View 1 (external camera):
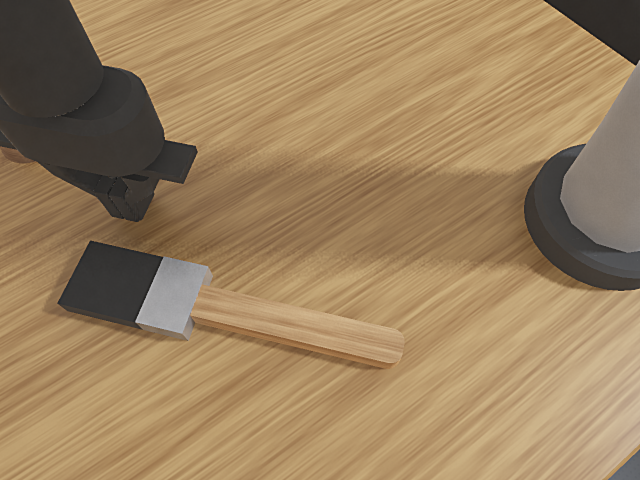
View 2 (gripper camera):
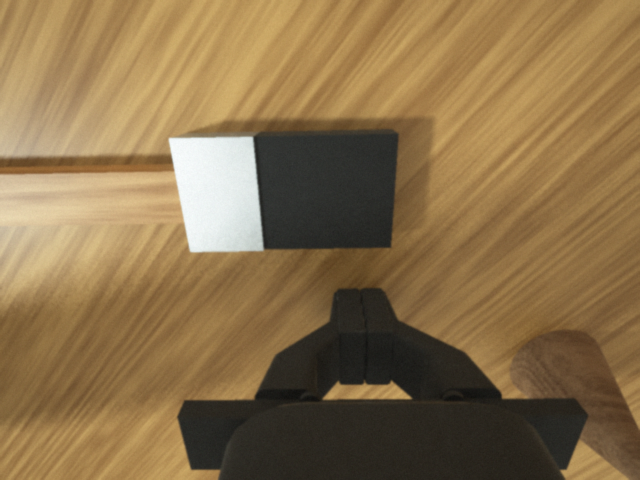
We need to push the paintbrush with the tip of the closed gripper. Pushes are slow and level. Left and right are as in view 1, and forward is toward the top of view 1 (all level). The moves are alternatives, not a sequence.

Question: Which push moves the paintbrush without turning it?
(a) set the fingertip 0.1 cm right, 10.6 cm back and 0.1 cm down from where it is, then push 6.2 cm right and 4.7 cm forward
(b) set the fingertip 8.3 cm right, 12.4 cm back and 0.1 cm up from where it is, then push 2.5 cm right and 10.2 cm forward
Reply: (a)
